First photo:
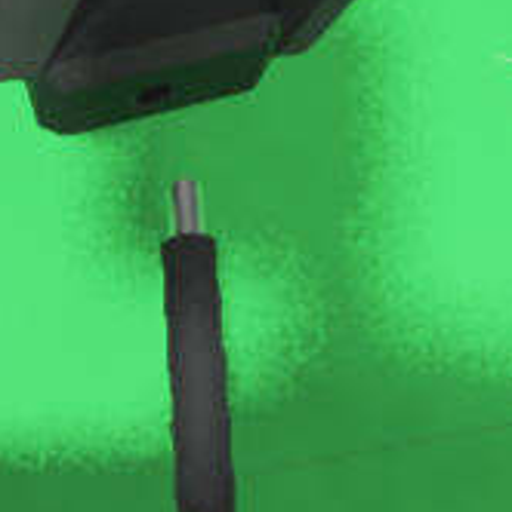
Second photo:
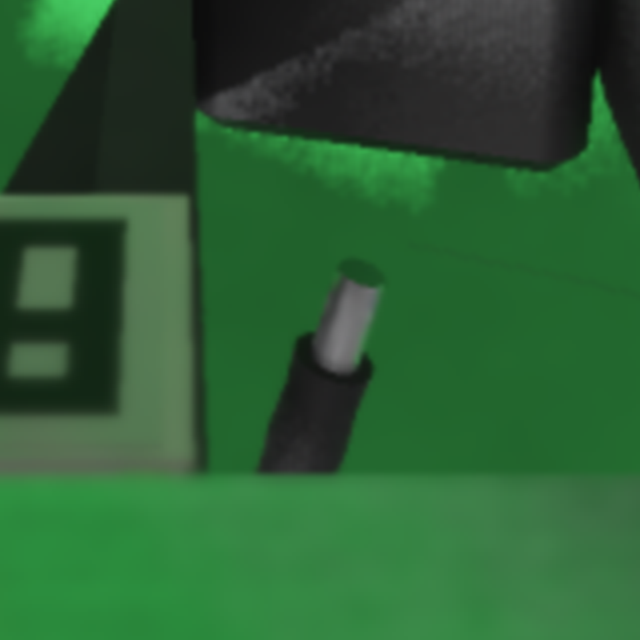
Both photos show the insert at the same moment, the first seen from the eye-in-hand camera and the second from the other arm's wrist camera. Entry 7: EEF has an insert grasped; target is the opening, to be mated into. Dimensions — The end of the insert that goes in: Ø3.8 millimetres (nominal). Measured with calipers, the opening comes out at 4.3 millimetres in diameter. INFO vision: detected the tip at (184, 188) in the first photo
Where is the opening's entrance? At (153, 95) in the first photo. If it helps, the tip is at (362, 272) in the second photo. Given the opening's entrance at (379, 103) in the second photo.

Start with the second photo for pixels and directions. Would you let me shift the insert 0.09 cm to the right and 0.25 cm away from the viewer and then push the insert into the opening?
Not yet. Tilt the insert's rear end 15° to the right and 6° away from the viewer, pivoting on its tip. Then make that move, and guide it straight in.
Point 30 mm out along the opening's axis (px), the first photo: (231, 336)
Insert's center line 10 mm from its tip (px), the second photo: (324, 386)
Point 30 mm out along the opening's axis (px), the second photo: (369, 437)
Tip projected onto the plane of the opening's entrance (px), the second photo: (366, 121)
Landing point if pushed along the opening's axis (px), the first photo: (151, 85)
